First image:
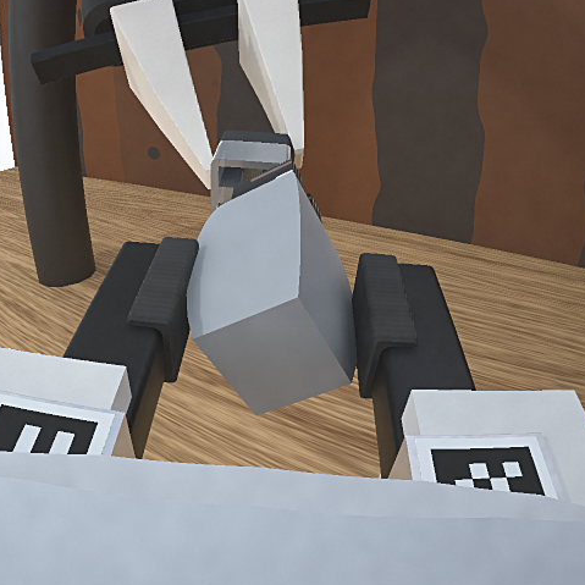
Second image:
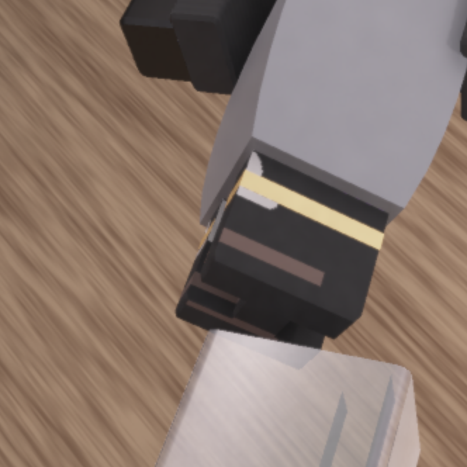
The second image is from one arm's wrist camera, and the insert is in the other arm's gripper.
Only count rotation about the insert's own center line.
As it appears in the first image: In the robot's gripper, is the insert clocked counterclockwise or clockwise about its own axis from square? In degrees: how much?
31 degrees counterclockwise
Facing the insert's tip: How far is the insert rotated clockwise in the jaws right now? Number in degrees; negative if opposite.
31
